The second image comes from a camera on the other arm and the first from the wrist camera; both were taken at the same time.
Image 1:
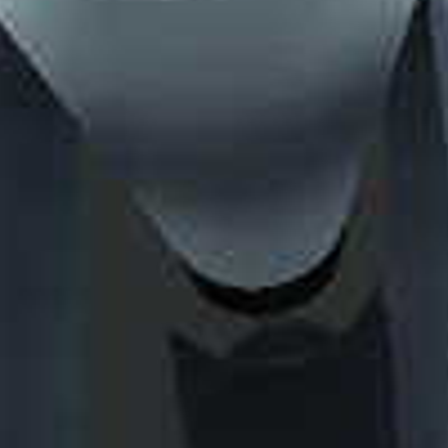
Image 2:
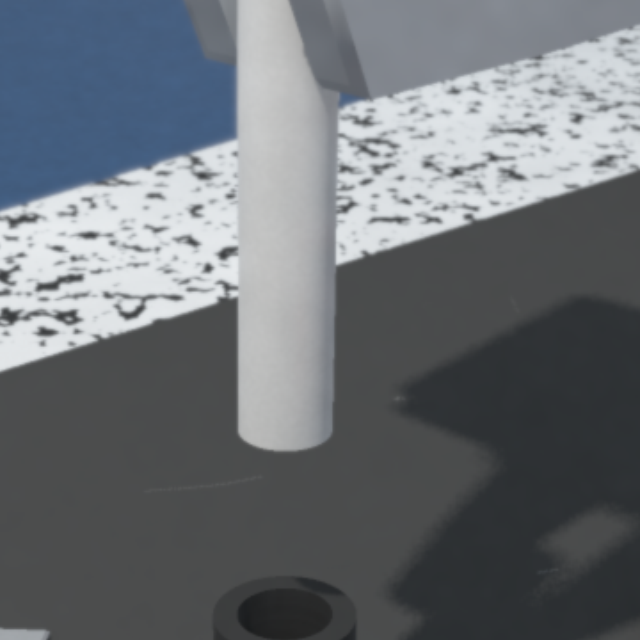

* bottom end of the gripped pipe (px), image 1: (252, 189)
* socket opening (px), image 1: (259, 230)
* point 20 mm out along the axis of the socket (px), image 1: (254, 204)
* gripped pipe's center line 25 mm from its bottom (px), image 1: (243, 138)
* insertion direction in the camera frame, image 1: [0.01, 0.24, 0.97]
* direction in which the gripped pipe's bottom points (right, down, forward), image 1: [0.01, 0.24, 0.97]
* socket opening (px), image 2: (284, 613)
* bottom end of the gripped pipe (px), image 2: (285, 429)
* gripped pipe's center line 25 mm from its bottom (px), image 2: (286, 245)
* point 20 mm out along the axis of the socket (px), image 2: (286, 481)
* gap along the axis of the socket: 28 mm
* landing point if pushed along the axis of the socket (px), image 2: (283, 614)
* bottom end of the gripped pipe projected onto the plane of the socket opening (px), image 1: (259, 227)

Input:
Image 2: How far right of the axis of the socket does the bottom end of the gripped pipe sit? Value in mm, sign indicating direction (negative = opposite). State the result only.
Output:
0
